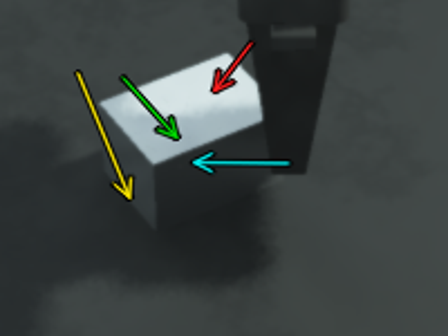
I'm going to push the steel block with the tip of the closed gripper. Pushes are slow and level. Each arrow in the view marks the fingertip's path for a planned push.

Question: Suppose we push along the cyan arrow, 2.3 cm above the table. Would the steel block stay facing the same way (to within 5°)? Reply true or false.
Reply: false
